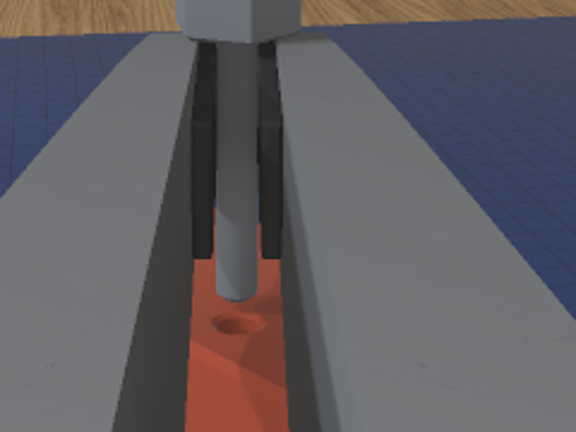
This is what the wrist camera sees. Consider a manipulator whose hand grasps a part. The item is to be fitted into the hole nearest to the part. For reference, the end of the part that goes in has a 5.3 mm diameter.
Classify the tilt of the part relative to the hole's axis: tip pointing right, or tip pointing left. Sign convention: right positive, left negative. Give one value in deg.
0
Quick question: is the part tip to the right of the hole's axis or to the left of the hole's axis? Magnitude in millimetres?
0.2 mm left
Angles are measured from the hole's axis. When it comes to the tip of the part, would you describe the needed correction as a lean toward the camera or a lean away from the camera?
Toward
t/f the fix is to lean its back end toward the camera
false
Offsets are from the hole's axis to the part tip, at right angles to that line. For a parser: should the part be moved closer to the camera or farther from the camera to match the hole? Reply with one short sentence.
It should be moved closer to the camera.
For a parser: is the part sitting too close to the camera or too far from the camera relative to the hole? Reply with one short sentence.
It is too far from the camera.
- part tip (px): (237, 295)
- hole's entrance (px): (238, 322)
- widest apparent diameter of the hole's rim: 45 px
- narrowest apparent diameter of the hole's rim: 20 px
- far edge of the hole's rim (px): (238, 313)
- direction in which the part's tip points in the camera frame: [0.00, 0.97, 0.26]
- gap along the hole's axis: 2.0 mm
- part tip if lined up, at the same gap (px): (238, 307)
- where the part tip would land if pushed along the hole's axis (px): (237, 310)
